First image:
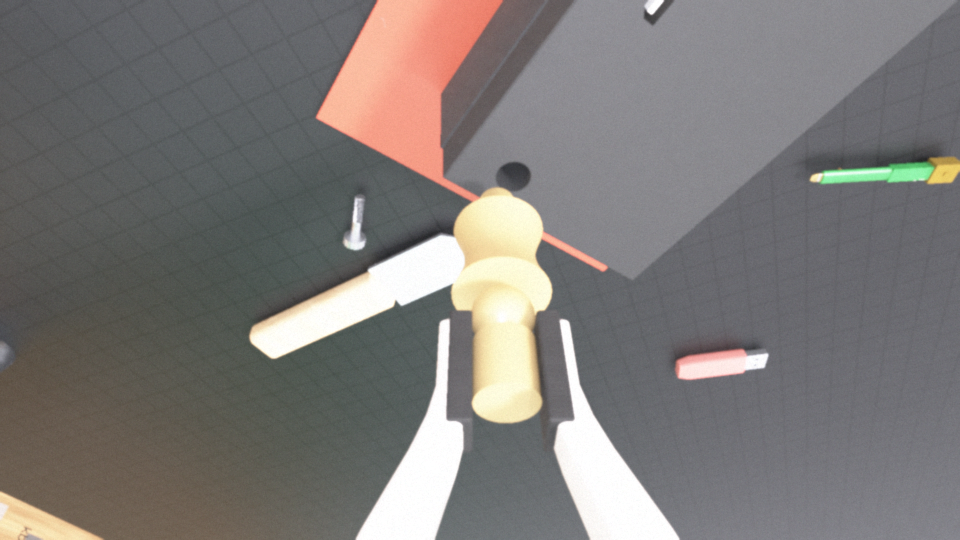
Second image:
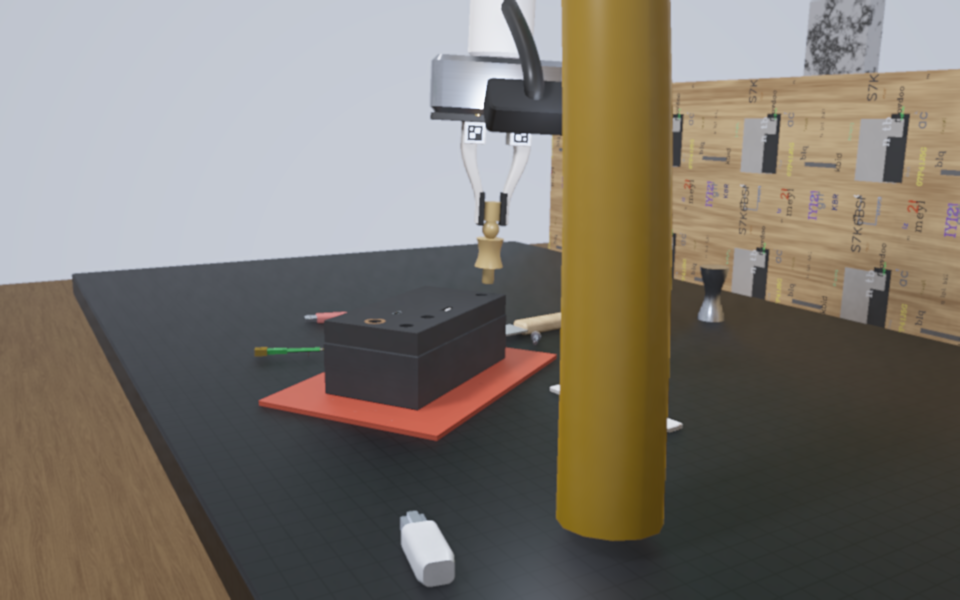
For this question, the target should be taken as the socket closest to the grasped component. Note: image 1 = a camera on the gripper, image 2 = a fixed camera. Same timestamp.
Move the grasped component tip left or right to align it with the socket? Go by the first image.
right

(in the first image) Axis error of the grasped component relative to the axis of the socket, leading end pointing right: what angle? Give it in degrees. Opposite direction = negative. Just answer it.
2.2

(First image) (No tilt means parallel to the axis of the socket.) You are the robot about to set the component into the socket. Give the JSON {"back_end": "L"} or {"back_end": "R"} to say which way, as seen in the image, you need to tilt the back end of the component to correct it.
{"back_end": "R"}

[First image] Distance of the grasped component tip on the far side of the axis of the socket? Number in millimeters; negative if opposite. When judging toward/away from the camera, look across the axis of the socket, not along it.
1

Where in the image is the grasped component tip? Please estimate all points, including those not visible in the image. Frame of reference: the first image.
(496, 201)

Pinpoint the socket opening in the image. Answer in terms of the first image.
(513, 177)

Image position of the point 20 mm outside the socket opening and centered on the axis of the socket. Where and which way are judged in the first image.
(520, 218)

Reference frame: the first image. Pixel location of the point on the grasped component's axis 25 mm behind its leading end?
(499, 259)

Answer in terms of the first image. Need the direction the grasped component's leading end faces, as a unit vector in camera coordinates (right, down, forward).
[0.00, -0.68, 0.73]

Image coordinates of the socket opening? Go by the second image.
(481, 294)

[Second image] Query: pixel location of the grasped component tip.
(487, 282)

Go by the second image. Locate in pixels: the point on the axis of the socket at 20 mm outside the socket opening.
(481, 271)

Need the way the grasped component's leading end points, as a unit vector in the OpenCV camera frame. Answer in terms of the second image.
[-0.05, 0.98, 0.21]

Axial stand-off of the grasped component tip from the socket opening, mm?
10 mm

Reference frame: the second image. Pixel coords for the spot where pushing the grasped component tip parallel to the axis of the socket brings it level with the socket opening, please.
(487, 294)

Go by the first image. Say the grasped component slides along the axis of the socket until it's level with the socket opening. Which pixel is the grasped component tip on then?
(494, 182)
